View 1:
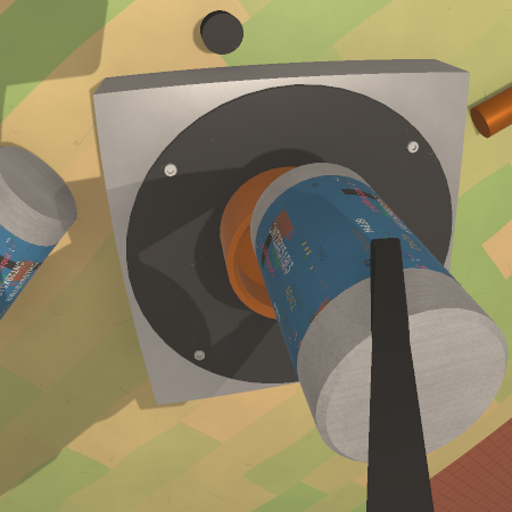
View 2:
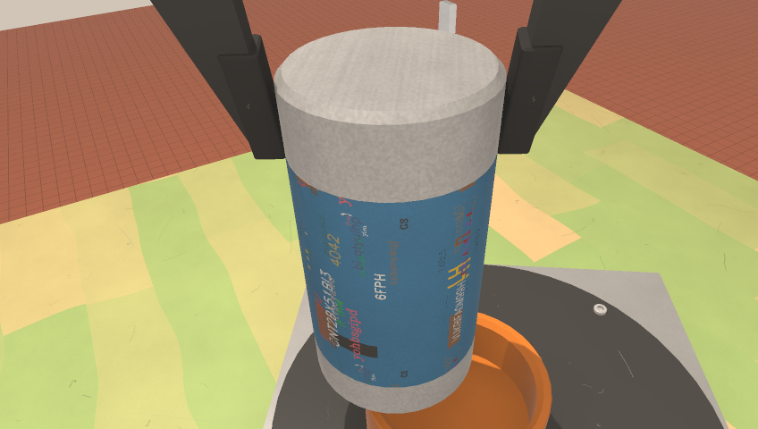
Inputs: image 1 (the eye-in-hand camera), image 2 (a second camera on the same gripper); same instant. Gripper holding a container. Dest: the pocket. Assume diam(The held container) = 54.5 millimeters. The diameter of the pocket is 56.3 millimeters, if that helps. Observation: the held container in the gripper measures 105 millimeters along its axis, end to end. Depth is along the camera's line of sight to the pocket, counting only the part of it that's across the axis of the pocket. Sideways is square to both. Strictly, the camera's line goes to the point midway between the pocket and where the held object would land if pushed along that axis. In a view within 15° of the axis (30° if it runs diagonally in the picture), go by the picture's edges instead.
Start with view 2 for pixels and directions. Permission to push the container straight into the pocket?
No. Shift the container 22.1 mm right and 4.8 mm towards the camera. Then guide it straight in.
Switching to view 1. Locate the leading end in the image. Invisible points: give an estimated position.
(314, 223)
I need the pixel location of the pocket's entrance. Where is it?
(300, 260)
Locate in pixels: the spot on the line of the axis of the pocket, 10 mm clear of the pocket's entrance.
(305, 272)
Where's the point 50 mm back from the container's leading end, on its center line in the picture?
(352, 287)
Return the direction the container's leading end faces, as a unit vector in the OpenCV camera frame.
[-0.35, -0.39, 0.85]
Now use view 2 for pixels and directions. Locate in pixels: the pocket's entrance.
(455, 377)
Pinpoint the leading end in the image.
(394, 347)
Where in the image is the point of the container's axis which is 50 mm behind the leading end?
(392, 240)
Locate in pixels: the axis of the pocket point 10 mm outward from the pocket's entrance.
(457, 359)
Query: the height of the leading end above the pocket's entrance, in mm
8.4 mm
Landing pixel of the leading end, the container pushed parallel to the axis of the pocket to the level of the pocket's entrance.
(394, 361)
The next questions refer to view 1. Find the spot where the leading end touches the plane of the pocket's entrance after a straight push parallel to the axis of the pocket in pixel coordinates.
(309, 214)
